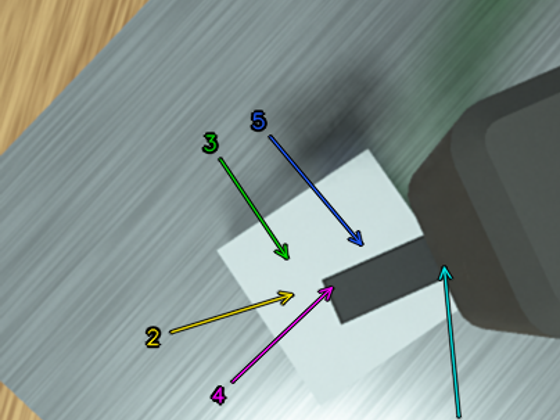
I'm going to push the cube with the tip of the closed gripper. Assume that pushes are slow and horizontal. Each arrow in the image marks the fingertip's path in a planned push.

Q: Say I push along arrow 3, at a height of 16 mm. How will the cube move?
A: It slides, and turns counterclockwise by about 10° (seen from above).
